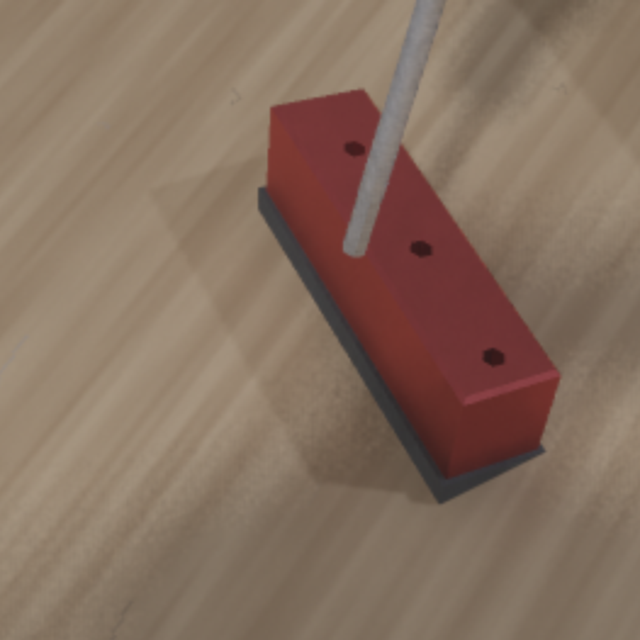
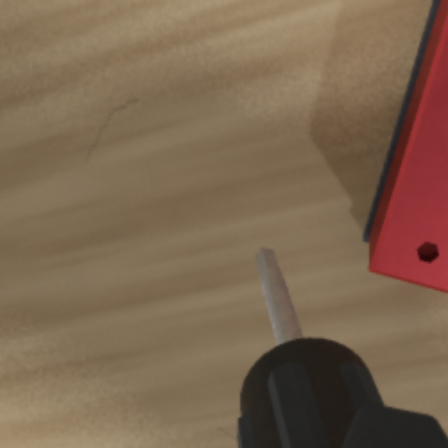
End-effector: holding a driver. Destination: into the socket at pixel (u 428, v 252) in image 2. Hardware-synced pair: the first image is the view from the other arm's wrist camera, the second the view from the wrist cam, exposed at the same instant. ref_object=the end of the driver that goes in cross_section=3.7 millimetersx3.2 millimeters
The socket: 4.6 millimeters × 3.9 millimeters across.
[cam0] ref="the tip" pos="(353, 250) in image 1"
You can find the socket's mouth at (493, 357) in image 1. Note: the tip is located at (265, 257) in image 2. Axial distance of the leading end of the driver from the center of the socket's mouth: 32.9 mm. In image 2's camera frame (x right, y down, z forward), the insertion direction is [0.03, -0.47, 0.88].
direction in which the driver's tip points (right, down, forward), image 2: [-0.17, -0.48, 0.86]
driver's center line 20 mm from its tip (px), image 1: (388, 138)
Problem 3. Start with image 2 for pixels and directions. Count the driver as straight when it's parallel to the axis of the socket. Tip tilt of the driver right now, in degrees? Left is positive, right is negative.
+11°
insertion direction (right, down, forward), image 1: [-0.21, 0.54, 0.82]
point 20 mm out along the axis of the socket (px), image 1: (514, 276)
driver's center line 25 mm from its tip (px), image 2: (283, 317)
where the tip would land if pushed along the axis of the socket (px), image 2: (282, 200)
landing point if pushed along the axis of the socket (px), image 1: (335, 393)
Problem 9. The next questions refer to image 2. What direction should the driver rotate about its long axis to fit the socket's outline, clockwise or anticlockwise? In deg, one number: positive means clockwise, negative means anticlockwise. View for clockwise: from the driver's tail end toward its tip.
3
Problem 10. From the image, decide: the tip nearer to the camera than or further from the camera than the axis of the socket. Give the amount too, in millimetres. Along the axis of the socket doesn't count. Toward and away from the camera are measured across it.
nearer, 8.3 mm
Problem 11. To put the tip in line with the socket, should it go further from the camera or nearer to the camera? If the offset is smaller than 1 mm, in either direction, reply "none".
further
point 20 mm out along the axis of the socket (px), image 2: (432, 289)
